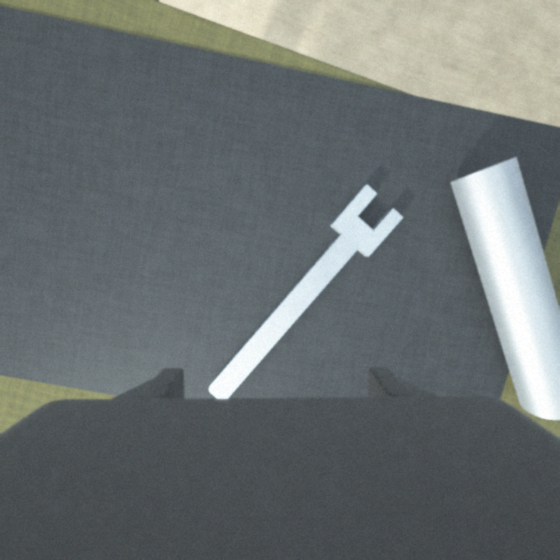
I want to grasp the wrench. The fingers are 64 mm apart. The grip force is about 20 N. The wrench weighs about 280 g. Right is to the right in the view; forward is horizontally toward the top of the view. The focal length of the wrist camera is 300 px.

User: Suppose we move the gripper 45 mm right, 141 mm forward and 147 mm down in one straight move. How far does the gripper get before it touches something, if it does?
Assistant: About 190 mm

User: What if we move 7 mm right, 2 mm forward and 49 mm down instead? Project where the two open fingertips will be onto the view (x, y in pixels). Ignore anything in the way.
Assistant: [227, 338] and [352, 338]

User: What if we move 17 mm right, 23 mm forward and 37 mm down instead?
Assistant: [244, 303] and [382, 303]
